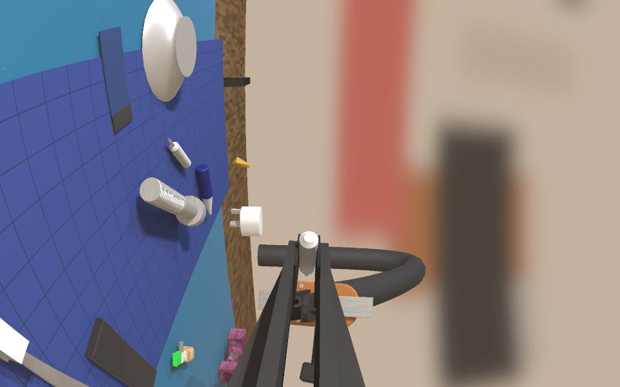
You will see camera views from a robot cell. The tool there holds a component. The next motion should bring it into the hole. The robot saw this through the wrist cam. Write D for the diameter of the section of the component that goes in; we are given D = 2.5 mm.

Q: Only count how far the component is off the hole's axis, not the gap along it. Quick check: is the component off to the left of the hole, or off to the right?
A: It's off to the right.

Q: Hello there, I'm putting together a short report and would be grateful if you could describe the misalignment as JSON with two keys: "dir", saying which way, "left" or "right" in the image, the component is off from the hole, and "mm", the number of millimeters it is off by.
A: {"dir": "right", "mm": 5}

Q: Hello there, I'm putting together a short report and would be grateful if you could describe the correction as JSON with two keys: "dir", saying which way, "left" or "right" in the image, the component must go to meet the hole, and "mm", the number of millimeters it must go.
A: {"dir": "left", "mm": 5}

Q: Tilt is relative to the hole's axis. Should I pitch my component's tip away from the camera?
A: No.
